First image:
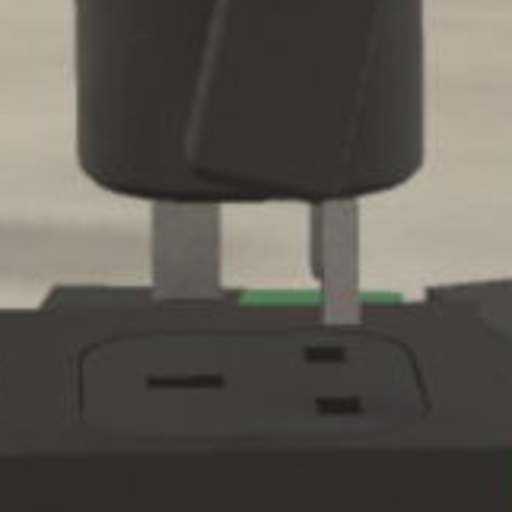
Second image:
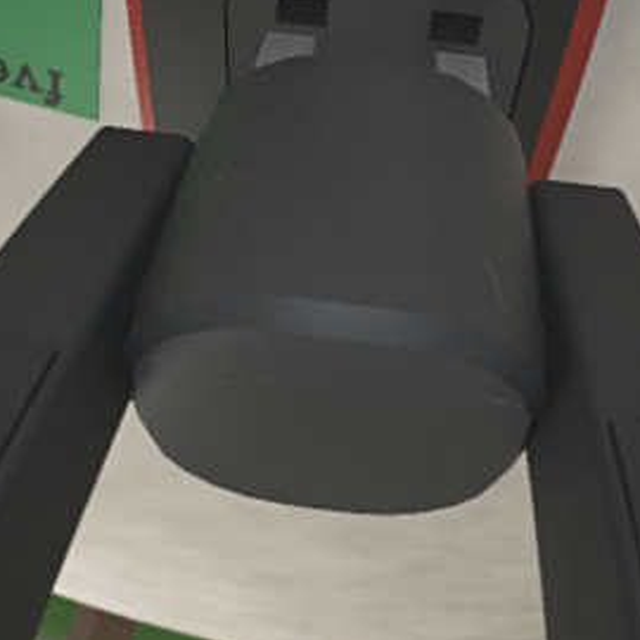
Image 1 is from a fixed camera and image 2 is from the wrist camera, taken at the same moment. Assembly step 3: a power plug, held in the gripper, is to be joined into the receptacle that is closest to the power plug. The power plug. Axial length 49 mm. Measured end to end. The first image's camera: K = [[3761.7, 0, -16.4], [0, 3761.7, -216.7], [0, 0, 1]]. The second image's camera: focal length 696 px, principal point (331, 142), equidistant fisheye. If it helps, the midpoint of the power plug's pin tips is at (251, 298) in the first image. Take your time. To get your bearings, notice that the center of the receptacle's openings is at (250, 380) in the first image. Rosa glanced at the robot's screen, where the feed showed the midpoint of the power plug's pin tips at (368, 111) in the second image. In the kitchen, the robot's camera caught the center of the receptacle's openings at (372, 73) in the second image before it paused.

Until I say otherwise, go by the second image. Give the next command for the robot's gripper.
It's lined up and straight, so guide it straight in.
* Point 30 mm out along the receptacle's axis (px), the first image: (246, 127)
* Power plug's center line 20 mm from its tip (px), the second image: (355, 215)
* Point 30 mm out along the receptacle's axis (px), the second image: (354, 218)
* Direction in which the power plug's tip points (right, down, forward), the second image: [0.11, -0.64, 0.76]
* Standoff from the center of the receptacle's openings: 9.9 mm
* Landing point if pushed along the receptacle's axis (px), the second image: (373, 71)
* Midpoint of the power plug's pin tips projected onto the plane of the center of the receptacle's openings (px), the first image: (252, 381)
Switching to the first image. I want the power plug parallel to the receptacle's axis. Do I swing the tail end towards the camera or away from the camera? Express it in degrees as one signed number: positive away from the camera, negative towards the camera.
0
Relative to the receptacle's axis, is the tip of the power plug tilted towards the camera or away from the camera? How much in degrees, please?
0°
